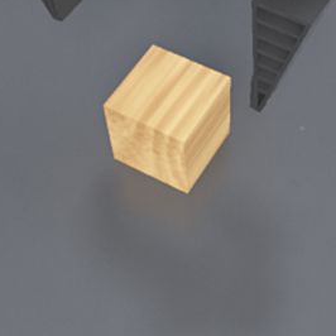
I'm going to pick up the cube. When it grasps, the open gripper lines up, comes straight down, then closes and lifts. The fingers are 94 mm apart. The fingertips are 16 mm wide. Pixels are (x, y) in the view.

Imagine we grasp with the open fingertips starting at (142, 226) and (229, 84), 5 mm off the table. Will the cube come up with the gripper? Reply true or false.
true
